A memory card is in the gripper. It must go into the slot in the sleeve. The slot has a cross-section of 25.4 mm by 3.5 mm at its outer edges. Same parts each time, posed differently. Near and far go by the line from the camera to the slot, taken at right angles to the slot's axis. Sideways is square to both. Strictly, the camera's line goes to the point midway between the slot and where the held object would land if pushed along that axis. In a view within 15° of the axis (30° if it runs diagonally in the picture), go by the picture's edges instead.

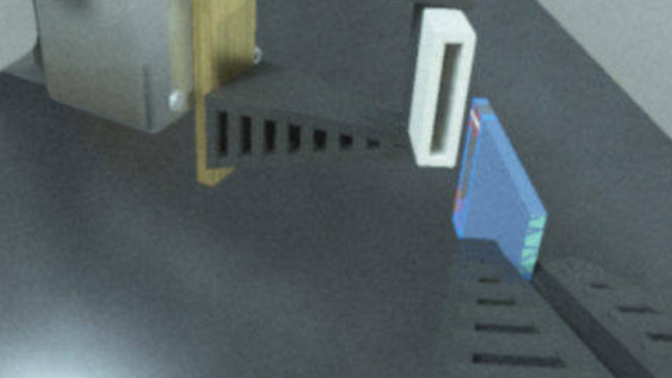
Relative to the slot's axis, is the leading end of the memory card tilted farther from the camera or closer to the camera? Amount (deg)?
0 degrees
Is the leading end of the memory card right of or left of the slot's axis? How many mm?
0.0 mm
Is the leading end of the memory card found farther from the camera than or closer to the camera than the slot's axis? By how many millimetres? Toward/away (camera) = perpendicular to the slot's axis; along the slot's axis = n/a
0.0 mm
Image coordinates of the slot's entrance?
(445, 102)

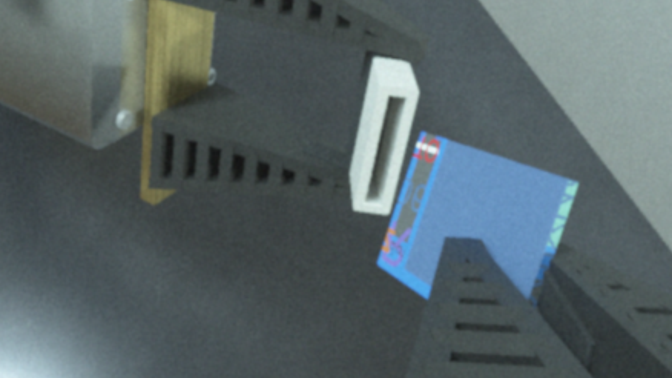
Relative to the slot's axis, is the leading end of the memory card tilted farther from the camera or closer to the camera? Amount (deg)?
Farther, 10 degrees
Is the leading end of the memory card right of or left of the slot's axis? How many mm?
Right, 1.7 mm
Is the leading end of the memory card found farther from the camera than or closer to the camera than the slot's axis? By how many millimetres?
Closer, 3.3 mm
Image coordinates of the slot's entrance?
(384, 153)

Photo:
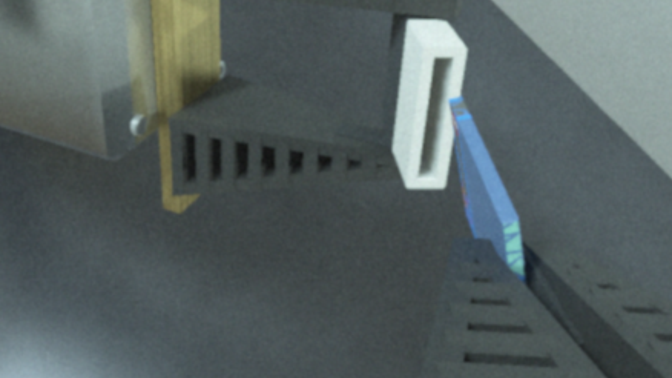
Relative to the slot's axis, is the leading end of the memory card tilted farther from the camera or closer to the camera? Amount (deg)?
0 degrees
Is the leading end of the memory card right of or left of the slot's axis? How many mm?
Right, 1.4 mm
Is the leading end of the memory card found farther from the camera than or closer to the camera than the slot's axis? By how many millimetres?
Farther, 1.4 mm
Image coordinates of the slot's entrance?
(435, 121)

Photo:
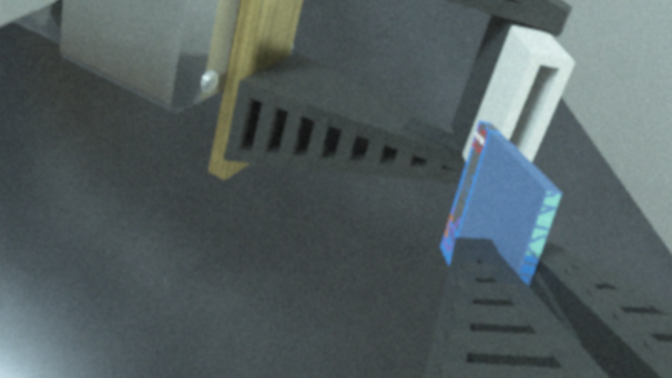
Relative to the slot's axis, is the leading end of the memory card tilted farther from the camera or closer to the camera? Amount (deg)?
Farther, 9 degrees
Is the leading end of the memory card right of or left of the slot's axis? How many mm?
Left, 13.4 mm
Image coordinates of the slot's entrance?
(523, 129)

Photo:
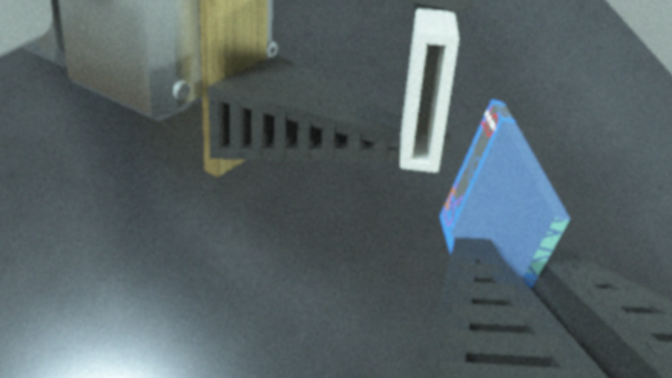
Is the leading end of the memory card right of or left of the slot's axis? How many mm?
Right, 6.6 mm
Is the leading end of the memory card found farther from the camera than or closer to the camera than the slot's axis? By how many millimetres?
Farther, 2.2 mm
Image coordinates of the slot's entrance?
(427, 105)
